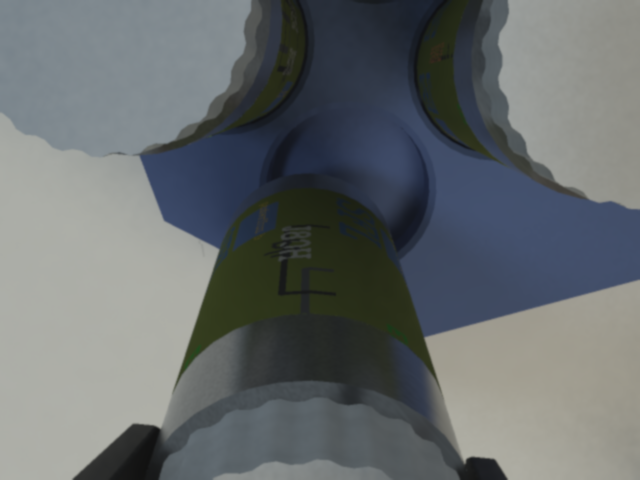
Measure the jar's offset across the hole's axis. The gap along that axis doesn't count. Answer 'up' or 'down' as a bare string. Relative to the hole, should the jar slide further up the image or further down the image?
up

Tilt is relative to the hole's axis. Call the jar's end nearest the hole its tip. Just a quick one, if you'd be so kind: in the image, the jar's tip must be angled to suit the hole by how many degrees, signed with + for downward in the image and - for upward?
+9°

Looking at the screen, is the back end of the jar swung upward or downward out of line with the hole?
downward

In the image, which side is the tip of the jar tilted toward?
Left

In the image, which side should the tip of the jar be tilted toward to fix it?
Right

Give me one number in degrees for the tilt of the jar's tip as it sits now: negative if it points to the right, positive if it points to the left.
+3°

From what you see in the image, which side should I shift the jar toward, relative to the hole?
The right
